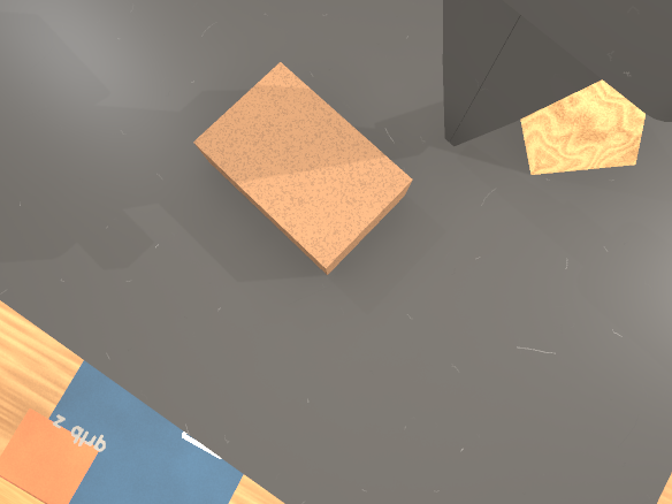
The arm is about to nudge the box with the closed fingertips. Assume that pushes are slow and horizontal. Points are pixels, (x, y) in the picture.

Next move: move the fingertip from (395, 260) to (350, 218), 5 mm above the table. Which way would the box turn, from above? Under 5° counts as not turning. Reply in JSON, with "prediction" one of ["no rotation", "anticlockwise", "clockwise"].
{"prediction": "no rotation"}
